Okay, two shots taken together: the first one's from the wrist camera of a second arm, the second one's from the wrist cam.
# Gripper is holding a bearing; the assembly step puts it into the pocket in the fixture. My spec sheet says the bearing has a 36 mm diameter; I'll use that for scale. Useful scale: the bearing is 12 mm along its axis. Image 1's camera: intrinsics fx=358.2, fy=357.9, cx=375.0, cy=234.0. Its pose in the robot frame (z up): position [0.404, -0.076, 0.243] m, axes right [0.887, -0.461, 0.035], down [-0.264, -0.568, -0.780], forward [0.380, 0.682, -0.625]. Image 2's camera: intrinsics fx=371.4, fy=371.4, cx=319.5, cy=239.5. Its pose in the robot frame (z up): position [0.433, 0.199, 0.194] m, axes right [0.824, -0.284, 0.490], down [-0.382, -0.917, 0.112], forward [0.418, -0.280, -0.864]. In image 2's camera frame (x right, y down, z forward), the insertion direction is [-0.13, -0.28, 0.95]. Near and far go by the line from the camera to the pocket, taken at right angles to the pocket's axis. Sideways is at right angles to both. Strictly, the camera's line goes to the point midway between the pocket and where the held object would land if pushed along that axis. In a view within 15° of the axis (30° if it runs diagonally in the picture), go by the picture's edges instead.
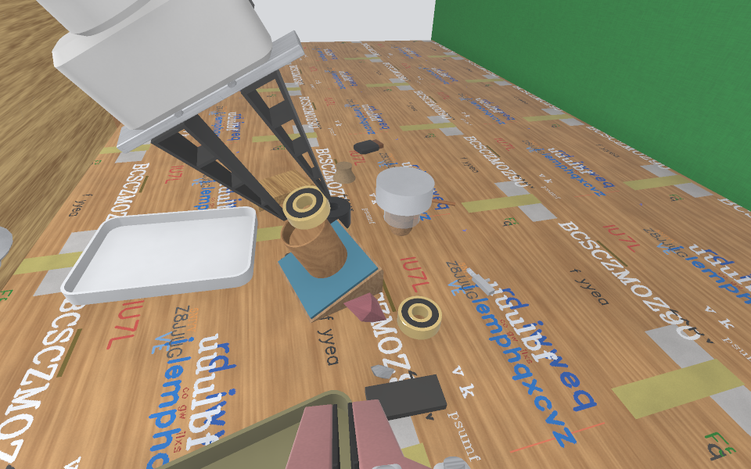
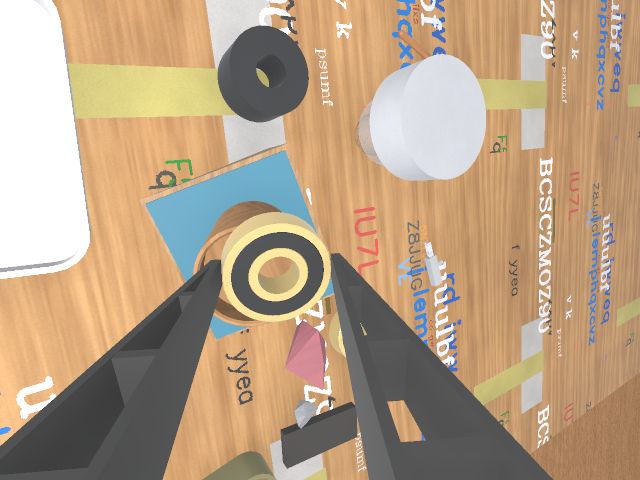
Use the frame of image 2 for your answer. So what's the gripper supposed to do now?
Swing the bearing's rear end 8° left and 6° to the near side, pivoting on its leading end. Move the bearing 8.4 mm left and 9.2 mm to the far side. Then guide it straight in.
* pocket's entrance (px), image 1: (302, 226)
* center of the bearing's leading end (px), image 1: (308, 211)
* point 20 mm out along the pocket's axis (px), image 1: (290, 210)
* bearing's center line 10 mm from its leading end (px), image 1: (305, 203)
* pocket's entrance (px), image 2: (249, 278)
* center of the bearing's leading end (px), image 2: (273, 260)
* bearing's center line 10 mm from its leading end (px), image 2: (278, 273)
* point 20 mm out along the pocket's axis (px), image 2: (246, 301)
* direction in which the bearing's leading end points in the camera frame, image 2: [-0.26, -0.38, 0.89]
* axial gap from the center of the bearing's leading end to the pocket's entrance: 5.2 mm
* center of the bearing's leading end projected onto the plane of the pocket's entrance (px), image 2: (273, 255)
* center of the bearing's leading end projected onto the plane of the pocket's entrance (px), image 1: (311, 215)
